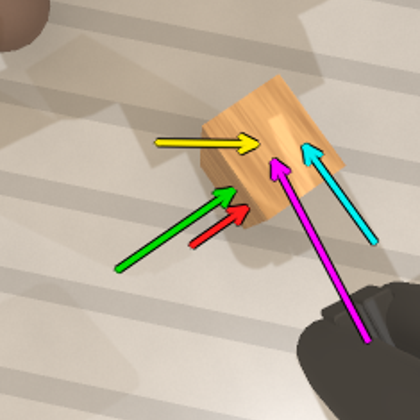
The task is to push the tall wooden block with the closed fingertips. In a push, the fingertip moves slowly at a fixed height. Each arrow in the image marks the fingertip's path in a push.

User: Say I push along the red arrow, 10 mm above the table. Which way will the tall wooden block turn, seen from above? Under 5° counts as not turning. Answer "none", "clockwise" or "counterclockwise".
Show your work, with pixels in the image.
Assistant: The push goes from [192, 245] to [245, 208].
In the image, it goes mostly right.
The center of mass is at [258, 165]. Projected to the push's height, it's at [250, 175].
The push's line passes below the center of mass.
Pushing right, below the center of mass, turns it counterclockwise.
Answer: counterclockwise
